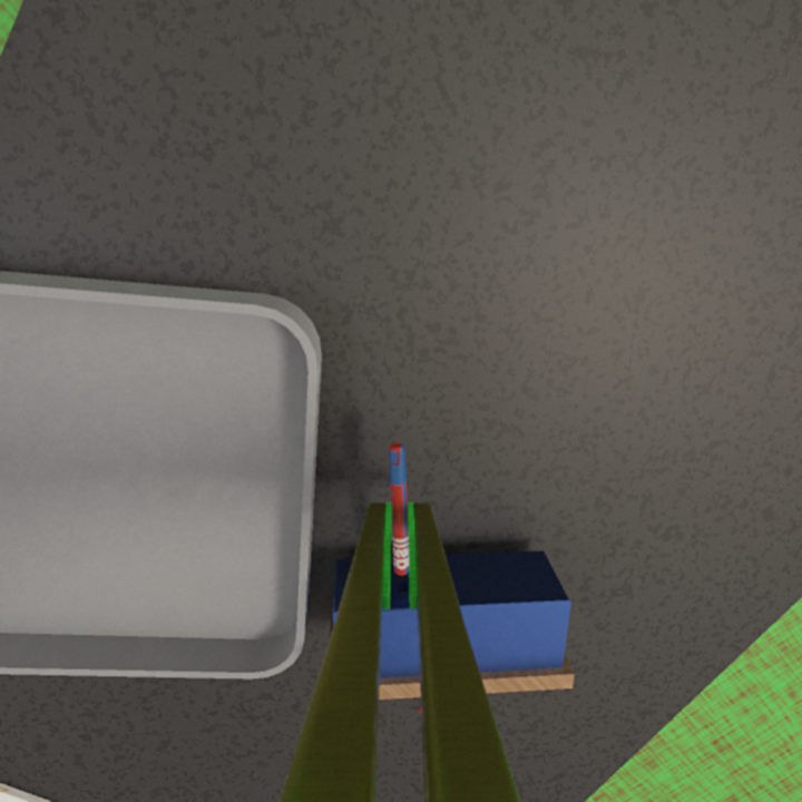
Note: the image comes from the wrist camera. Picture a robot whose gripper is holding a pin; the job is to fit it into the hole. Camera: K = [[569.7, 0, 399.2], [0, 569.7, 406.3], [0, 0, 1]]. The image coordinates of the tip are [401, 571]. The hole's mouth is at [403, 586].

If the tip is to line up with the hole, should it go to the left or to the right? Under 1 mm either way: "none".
none
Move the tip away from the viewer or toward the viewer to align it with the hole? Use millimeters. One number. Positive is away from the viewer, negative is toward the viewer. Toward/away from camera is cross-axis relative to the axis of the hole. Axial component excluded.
-0.7
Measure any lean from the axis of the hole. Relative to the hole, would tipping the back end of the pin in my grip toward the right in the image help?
Yes
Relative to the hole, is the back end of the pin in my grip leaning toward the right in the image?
No
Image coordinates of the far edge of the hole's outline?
[403, 581]
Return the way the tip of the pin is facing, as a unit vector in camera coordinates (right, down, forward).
[0.03, 0.92, 0.38]
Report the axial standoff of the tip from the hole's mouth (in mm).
5.0
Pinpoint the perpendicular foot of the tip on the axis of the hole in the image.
[403, 573]
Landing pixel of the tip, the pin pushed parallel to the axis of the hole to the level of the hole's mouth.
[401, 585]
